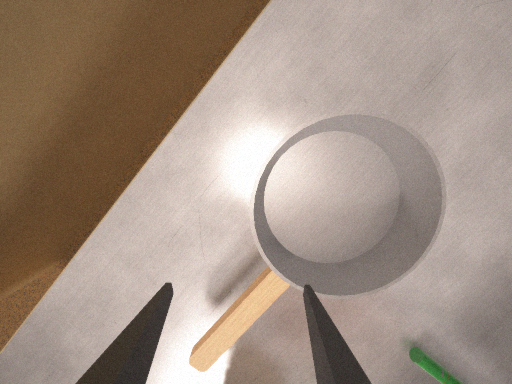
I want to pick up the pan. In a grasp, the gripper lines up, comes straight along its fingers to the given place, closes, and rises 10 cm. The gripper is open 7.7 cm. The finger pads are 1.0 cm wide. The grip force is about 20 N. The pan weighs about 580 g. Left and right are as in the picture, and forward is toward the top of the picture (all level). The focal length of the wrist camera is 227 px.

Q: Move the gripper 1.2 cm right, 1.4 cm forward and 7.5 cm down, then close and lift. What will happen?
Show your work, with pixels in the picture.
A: Open fingertips: [215, 222] and [301, 224]
Their height above the table: 3.0 cm
Way in: clear.
The fingers overlap it by 1.6 cm from their tips.
Width at the pads: 0.9 cm
Once gripped, the pads press on it about 10° from head-on.
Weight: about 580 g
Center of mass: [328, 210]
That's more twist than the pads can resist.
Answer: It swings in the fingers, since they grip too far from its center of mass.

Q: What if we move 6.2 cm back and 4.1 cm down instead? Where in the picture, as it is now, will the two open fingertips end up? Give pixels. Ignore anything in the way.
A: [196, 325] and [290, 327]

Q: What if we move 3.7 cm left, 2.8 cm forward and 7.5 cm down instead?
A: [159, 207] and [246, 208]

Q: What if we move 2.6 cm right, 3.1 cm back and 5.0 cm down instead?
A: [228, 283] and [321, 285]
